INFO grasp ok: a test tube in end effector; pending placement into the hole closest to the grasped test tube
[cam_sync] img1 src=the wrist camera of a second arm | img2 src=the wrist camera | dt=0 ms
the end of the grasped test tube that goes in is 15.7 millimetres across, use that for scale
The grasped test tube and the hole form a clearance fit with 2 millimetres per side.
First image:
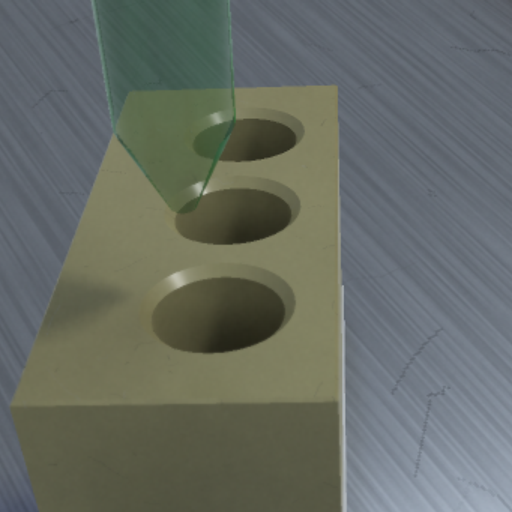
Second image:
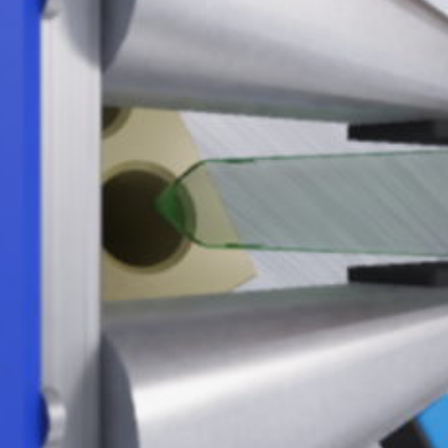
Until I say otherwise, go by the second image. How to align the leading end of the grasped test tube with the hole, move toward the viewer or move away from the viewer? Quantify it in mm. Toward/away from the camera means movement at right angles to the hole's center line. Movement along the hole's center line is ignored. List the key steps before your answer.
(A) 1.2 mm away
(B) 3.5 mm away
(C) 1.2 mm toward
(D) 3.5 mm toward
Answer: The second image: leading end at (164, 203), hole at (143, 217)
The first image: leading end at (183, 204), hole at (217, 305)
Let g be the gap along the axis, d the offset away from the second image's camera, and s the offset downward in the second image
s ≈ -1.1 mm
In the second image it looks 4.3 mm out along the axis: 0.46 g + 0.89 d = 4.3
In the first image it looks 14.3 mm out along the axis: 0.82 g - 0.14 d - 0.55 s = 14.3
Solving: g = 16.1 mm, d = -3.5 mm
=> B

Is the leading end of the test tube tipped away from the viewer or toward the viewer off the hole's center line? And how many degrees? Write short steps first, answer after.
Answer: If it were straight, the test tube would be seen about 29° from end-on
It's seen about 34° from end-on
Its back end leans 34 - 29 = 5° away from the viewer, so its leading end points toward the viewer
=> toward, 5°

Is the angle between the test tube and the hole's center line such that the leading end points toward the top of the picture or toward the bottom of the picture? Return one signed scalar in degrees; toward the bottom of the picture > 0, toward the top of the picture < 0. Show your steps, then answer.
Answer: Leading end at (164, 203)
50 mm back along its center line: (355, 203)
If it were straight, that would be at (320, 148)
The difference has a component of 63.9 px toward the bottom of the picture
At about 6.55 px/mm, that's 63.9 / 6.55 = 9.8 mm
Its back end leans asin(9.8 / 50) = 11° that way, so its leading end points toward the top of the picture
=> -11

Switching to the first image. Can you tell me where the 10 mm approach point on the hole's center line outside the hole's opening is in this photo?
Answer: (210, 246)

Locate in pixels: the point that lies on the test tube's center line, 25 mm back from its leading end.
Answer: (165, 43)

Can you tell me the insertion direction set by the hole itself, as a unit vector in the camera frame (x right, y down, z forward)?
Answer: [0.05, 0.79, 0.61]

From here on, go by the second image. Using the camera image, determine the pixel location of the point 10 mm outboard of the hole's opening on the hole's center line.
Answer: (167, 208)

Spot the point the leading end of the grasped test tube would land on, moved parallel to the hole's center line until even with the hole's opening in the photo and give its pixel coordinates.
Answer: (125, 217)

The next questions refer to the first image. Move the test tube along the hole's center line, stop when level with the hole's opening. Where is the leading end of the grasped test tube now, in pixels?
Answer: (195, 300)
